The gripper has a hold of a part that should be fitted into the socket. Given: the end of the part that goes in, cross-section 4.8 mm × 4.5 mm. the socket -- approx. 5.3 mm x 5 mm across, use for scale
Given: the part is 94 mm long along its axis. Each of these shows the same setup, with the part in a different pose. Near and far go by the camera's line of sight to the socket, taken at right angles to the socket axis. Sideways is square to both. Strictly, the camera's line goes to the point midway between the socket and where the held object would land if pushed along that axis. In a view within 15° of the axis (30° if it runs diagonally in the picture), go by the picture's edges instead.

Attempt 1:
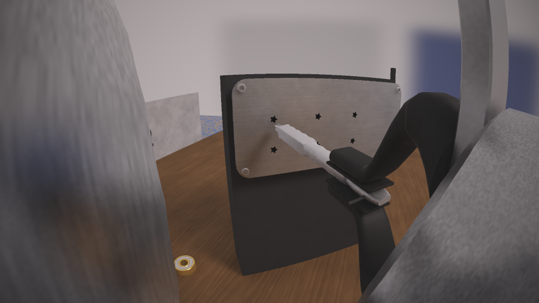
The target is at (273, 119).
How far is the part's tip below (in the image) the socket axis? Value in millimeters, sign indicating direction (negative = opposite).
4

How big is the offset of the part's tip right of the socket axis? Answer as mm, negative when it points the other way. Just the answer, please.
1

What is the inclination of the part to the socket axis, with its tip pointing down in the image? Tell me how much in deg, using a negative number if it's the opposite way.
0
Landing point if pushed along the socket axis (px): (274, 125)

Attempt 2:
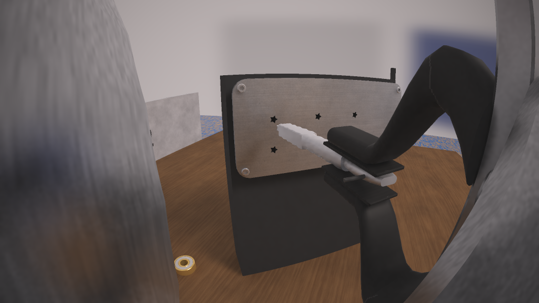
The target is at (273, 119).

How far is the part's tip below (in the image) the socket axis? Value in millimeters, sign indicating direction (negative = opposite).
2

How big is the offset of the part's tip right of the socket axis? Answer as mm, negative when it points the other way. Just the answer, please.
0

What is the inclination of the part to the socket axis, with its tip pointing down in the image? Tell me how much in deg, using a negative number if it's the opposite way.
6
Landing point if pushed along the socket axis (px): (273, 123)

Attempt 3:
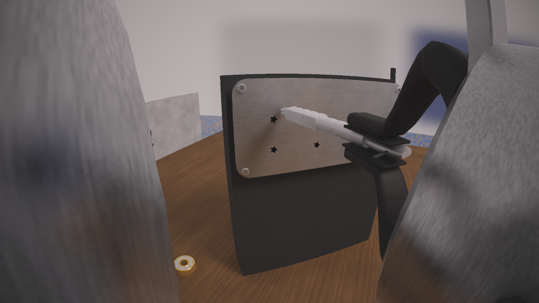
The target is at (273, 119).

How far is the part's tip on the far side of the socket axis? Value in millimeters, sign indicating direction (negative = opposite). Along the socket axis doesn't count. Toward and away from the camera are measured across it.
2

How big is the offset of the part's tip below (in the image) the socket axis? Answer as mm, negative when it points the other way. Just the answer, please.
-8

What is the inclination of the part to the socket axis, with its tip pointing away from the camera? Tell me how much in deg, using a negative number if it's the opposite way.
-2
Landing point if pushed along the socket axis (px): (281, 109)

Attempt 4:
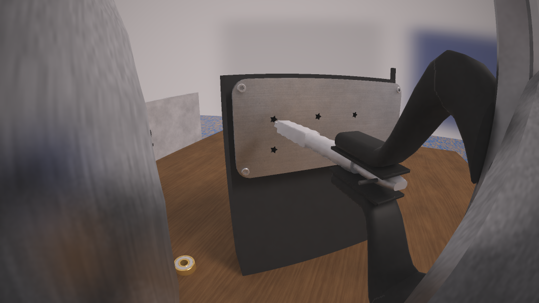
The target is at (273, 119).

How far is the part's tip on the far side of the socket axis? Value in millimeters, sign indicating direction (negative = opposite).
-2

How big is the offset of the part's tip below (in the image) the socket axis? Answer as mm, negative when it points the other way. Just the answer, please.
1

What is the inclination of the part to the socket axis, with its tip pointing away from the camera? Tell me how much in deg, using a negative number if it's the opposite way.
2
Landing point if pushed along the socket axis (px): (270, 119)

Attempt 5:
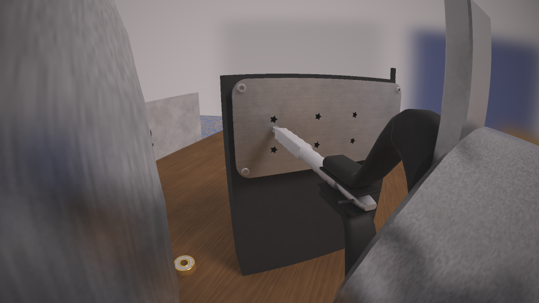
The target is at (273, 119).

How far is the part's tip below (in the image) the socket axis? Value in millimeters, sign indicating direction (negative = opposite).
6

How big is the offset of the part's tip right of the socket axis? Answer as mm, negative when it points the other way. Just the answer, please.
1

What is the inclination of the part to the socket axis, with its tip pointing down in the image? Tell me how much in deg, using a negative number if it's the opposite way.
-2
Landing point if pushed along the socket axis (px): (274, 128)

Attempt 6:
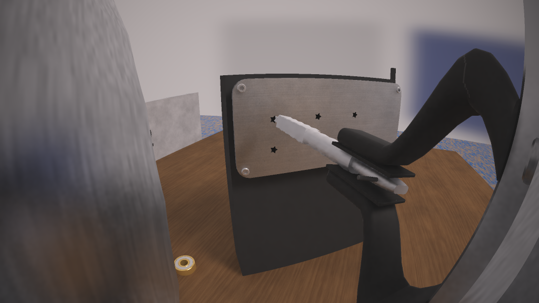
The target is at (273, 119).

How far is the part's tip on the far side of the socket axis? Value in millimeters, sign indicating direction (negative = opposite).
-4

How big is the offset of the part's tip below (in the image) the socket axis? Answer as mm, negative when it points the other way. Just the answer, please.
-1

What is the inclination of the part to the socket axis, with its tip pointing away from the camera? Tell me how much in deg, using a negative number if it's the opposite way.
3
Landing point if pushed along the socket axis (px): (269, 114)

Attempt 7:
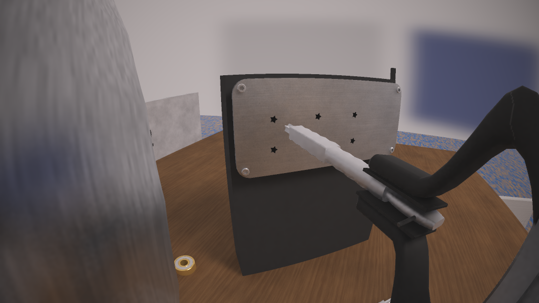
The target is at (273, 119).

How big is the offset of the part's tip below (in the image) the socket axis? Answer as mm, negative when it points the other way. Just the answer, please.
0

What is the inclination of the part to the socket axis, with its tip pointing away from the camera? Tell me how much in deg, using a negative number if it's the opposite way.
0
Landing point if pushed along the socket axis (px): (273, 119)

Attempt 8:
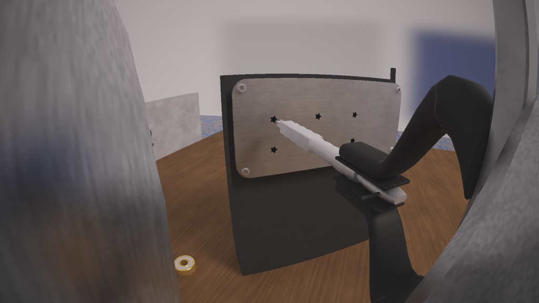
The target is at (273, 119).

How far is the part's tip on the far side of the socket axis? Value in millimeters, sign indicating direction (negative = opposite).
0

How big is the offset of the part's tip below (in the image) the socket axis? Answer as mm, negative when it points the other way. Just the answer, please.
0

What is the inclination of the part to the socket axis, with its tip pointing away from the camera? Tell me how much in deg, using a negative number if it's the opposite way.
0
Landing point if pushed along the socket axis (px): (273, 119)
